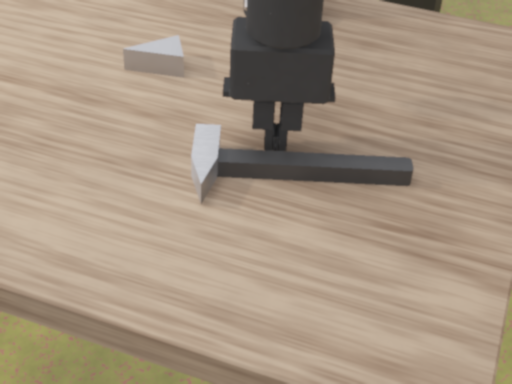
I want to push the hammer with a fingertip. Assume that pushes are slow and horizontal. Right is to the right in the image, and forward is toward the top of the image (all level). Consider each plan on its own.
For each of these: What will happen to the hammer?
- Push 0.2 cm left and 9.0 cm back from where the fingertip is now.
It slides, and turns clockwise by about 60° (seen from above).
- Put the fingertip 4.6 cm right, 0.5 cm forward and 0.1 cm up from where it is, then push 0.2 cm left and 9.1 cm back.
It slides, and turns clockwise by about 40° (seen from above).
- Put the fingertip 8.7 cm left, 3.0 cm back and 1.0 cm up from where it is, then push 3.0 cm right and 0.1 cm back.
It slides along with almost no turn.
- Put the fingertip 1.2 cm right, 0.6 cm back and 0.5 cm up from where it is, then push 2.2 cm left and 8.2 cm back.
It slides, and turns clockwise by about 60° (seen from above).
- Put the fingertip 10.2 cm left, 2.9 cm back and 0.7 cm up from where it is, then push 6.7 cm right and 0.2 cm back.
It slides along with almost no turn.
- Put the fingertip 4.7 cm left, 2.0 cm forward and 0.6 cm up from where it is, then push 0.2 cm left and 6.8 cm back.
It slides along with almost no turn.
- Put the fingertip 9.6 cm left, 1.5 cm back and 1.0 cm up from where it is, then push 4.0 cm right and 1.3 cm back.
It slides along with almost no turn.
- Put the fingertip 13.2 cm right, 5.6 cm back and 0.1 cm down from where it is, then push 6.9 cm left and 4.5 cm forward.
It slides, and turns counterclockwise by about 15° (seen from above).
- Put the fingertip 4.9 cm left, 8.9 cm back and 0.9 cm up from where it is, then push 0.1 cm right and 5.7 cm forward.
It slides along with almost no turn.
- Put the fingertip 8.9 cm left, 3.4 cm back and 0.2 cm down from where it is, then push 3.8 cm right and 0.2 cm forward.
It slides along with almost no turn.
